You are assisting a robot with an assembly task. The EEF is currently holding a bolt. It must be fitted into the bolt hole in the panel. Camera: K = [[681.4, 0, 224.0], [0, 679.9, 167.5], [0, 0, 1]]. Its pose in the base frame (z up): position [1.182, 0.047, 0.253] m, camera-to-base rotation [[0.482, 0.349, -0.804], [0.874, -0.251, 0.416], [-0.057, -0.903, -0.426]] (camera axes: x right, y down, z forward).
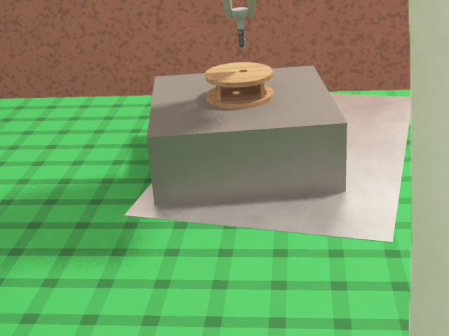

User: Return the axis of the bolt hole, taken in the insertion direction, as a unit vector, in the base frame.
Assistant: [0.00, 0.00, -1.00]
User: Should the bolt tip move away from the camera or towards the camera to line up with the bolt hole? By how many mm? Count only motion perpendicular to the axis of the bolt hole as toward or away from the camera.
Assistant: Can't tell exactly from this view: probably between 6.0 mm towards and 6.0 mm away. A closer look or another angle would help.
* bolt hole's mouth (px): (243, 71)
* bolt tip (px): (241, 46)
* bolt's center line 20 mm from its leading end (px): (240, 23)
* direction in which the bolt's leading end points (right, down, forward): [0.06, 0.90, 0.42]
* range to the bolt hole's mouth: 58.3 cm
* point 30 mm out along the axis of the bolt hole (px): (241, 36)
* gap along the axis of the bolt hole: 21.1 mm
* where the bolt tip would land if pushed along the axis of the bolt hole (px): (243, 71)
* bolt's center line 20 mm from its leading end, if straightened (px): (240, 23)
